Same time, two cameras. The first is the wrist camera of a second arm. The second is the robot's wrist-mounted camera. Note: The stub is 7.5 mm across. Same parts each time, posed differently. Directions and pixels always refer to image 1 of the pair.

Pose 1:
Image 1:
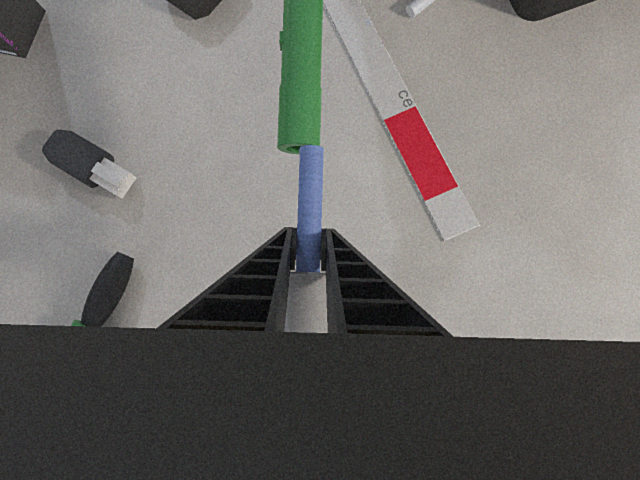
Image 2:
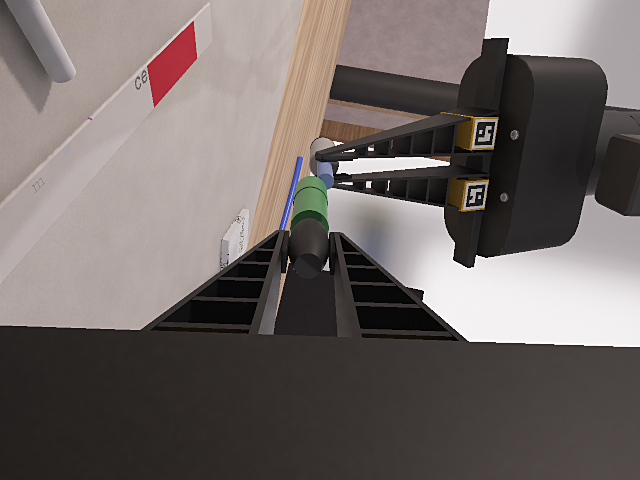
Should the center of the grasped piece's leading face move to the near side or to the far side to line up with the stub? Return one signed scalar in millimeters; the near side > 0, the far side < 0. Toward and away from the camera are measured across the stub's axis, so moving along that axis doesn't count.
6.3
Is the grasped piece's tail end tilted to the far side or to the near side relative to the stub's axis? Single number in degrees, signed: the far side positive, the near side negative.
0
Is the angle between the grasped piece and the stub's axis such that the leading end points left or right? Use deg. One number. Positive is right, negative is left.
0
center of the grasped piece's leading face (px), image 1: (298, 149)
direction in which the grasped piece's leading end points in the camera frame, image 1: [-0.03, 1.00, -0.07]
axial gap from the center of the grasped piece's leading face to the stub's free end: 1.2 mm

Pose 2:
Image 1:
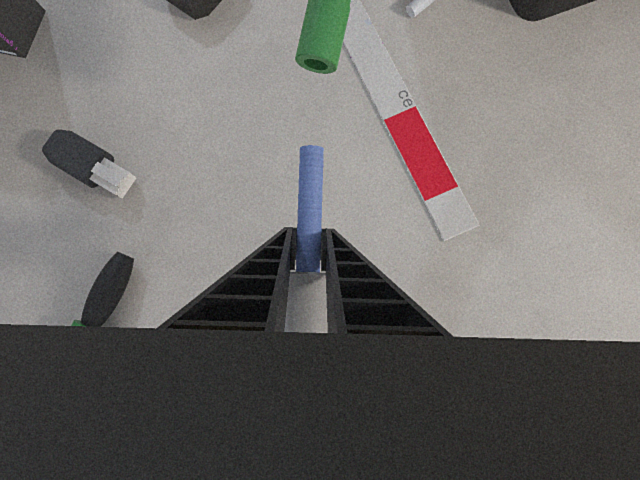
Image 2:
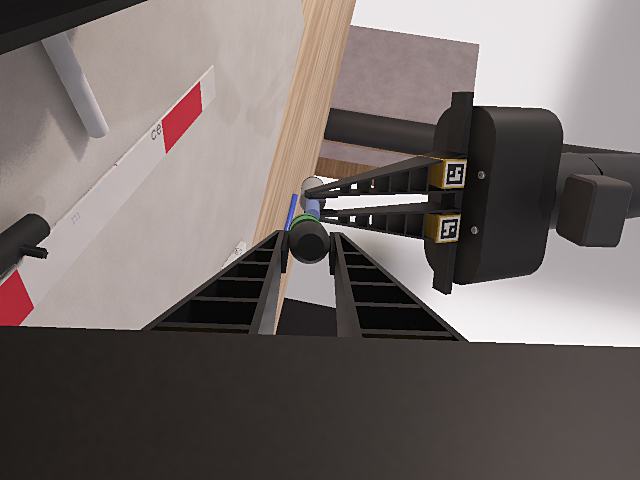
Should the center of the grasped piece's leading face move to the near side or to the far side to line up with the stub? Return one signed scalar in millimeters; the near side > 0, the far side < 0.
3.2
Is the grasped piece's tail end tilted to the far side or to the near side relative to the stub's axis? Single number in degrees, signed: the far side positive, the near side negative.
-2
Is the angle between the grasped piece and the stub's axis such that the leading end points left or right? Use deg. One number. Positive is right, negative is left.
-11
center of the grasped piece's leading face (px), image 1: (315, 64)
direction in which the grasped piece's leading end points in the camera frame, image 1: [-0.22, 0.98, -0.04]
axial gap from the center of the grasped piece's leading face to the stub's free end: 28.4 mm

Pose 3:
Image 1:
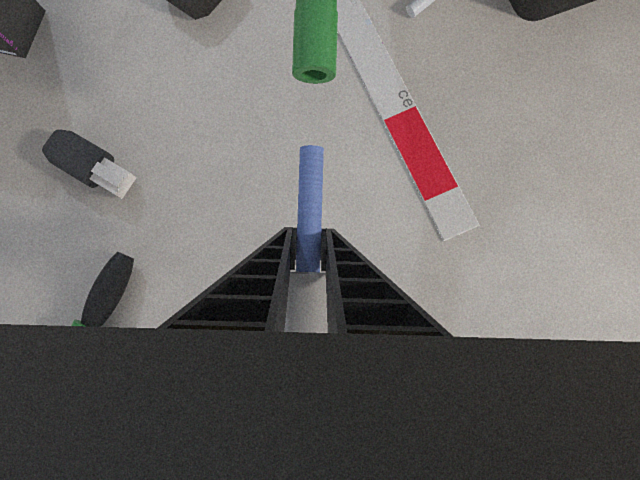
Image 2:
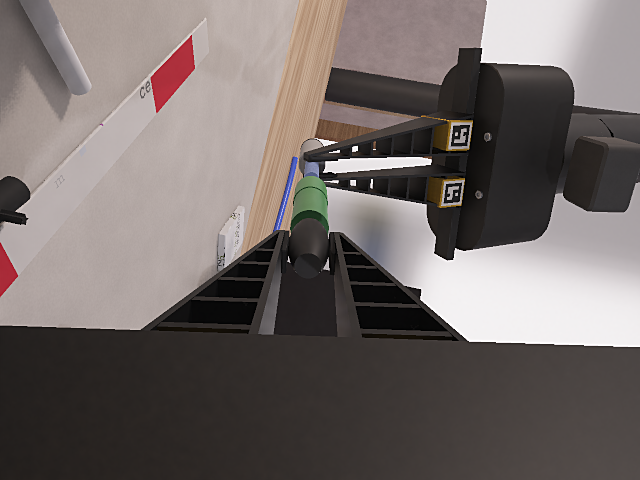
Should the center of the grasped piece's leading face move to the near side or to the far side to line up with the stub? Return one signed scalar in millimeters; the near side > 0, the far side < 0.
0.0
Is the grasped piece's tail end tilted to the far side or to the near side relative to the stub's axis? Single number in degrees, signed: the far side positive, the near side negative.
0
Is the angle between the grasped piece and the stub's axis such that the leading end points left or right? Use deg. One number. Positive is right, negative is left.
0
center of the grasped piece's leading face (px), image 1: (314, 75)
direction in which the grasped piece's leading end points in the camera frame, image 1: [-0.03, 1.00, -0.07]
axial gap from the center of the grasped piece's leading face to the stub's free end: 23.4 mm

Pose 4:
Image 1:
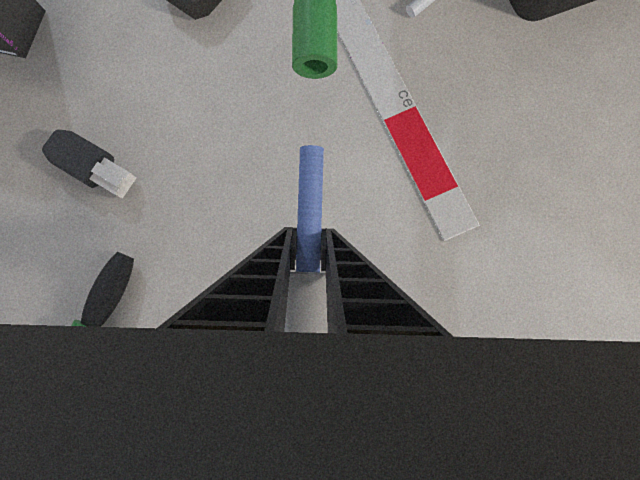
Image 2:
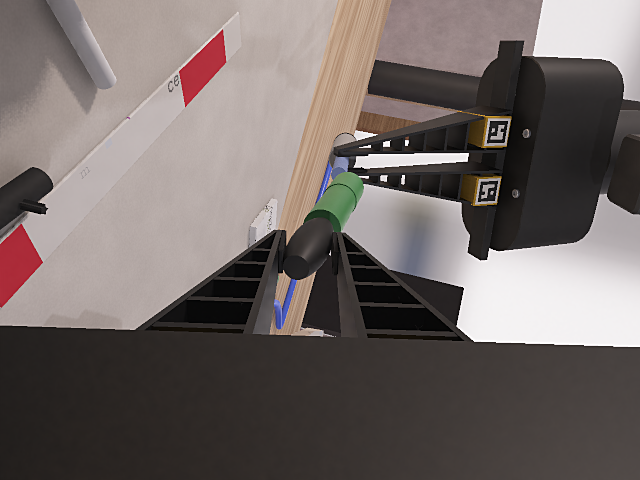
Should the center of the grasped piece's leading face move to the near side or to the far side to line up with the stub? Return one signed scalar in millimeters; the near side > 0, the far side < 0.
-5.1
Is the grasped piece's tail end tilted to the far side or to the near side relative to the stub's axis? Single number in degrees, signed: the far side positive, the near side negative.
8
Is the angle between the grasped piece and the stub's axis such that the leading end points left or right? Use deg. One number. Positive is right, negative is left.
1
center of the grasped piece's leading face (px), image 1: (314, 67)
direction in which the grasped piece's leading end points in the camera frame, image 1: [0.00, 0.98, -0.21]
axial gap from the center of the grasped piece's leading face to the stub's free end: 23.8 mm

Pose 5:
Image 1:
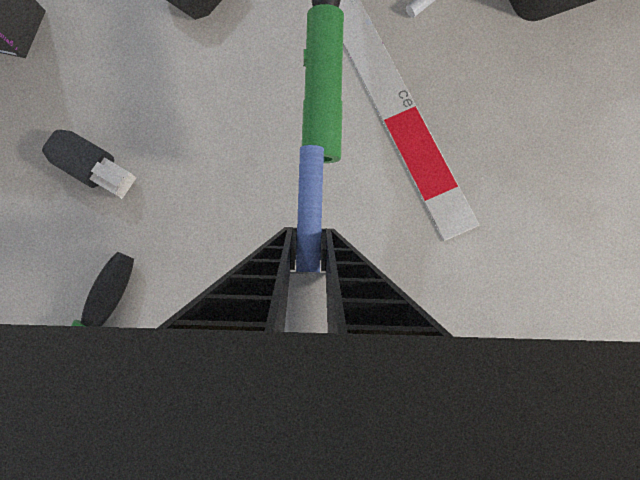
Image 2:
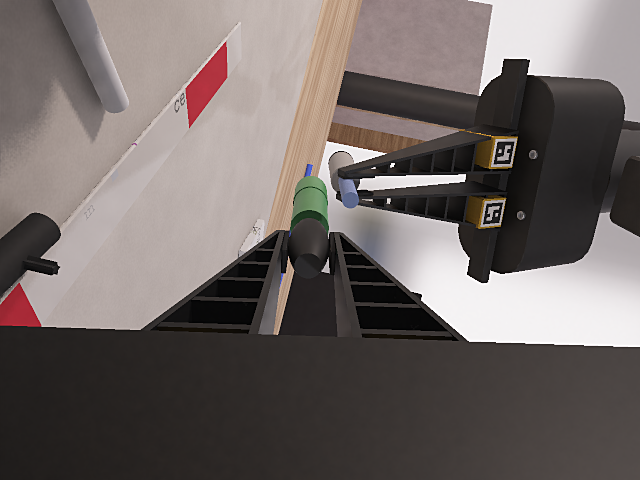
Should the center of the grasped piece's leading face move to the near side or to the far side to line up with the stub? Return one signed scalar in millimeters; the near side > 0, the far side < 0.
17.8
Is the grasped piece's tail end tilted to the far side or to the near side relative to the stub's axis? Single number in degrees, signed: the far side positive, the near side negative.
0
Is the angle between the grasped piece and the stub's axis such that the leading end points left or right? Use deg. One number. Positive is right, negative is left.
0
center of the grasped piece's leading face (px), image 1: (321, 159)
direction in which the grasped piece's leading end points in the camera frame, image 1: [-0.03, 1.00, -0.07]
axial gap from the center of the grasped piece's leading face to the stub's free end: 1.0 mm

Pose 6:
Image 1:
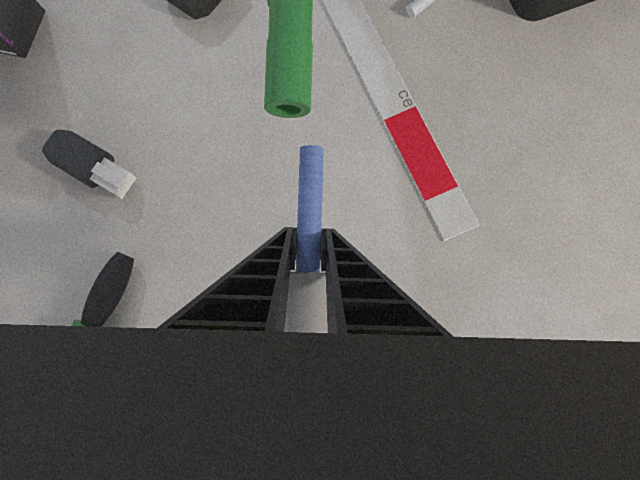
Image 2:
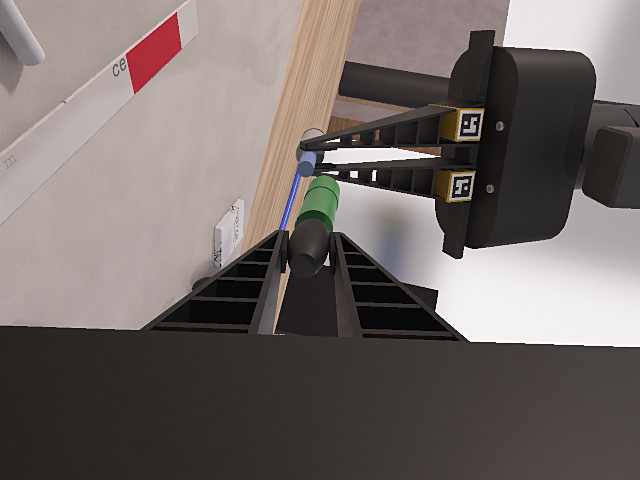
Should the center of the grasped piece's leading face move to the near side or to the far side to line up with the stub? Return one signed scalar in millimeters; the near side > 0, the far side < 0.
-8.7
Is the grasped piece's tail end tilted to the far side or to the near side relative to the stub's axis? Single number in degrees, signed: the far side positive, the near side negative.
3
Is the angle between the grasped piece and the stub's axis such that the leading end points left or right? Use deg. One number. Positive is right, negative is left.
0
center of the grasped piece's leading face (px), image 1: (287, 109)
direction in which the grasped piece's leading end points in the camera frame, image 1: [-0.03, 0.99, -0.11]
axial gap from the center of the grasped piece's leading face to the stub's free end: 8.9 mm
